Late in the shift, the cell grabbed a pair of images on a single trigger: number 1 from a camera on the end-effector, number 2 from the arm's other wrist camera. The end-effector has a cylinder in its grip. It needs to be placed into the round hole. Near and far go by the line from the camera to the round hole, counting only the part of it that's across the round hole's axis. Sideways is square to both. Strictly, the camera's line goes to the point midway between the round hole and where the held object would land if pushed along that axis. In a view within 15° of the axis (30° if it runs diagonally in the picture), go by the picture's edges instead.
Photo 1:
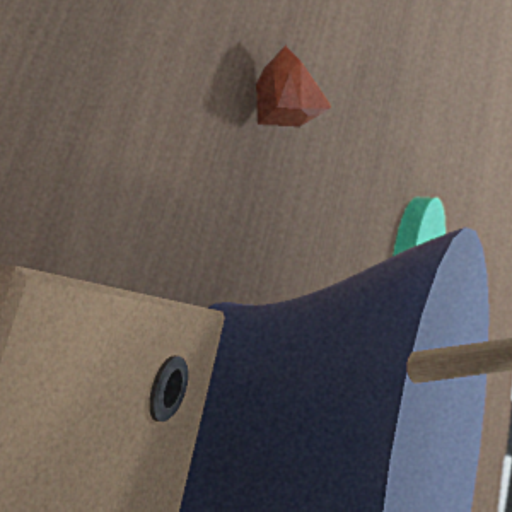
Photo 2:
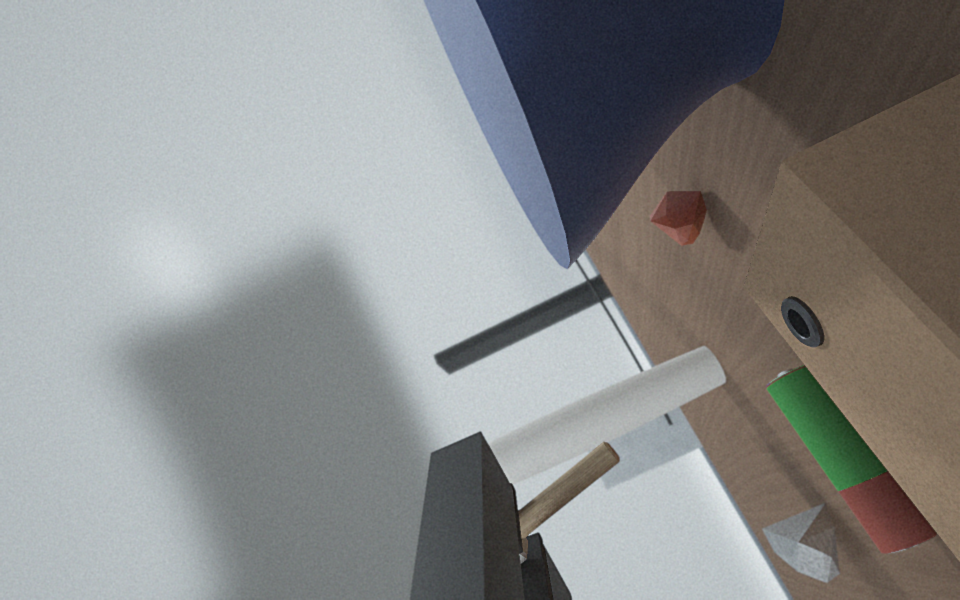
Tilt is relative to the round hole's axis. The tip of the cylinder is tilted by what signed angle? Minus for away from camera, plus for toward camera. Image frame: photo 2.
+8°
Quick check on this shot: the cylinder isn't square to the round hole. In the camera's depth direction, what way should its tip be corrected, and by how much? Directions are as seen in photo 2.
Away from the camera, 8°
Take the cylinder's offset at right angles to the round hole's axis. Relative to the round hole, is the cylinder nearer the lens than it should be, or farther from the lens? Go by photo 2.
Farther
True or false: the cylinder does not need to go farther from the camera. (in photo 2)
True
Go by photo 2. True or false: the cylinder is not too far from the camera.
False
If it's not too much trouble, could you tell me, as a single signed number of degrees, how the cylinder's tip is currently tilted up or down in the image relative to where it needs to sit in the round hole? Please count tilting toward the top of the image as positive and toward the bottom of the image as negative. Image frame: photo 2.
+13°
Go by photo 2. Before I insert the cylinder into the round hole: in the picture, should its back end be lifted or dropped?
Lifted
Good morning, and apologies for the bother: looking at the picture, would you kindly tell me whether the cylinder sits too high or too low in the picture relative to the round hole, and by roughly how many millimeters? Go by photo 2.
Too low, by 6.0 mm
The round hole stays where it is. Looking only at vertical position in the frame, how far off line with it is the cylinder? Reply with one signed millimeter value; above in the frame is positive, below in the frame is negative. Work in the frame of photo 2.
-6.0 mm
